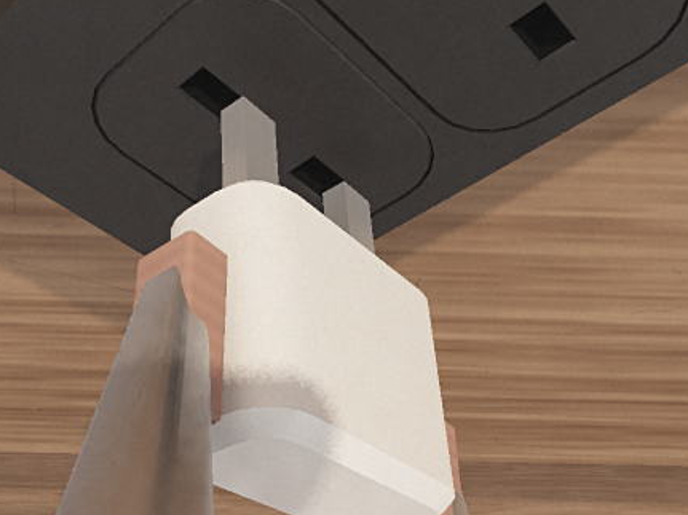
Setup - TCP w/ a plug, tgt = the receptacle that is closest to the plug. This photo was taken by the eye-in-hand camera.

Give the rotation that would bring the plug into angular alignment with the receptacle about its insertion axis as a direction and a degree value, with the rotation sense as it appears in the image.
anticlockwise 5 deg
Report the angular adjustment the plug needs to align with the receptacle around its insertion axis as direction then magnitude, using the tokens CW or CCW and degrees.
CCW 5
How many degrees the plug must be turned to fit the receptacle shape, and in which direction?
5° counterclockwise
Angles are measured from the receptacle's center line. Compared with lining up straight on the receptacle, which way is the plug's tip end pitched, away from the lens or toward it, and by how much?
Toward the lens, 2°
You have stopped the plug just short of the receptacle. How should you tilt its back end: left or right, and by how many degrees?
Left, 5°
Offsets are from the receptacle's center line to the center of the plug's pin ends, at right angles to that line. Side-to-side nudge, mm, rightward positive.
-4.8 mm
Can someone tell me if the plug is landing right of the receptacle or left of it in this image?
It's landing right of it.
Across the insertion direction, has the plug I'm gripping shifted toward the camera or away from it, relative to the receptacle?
It has shifted toward the camera.
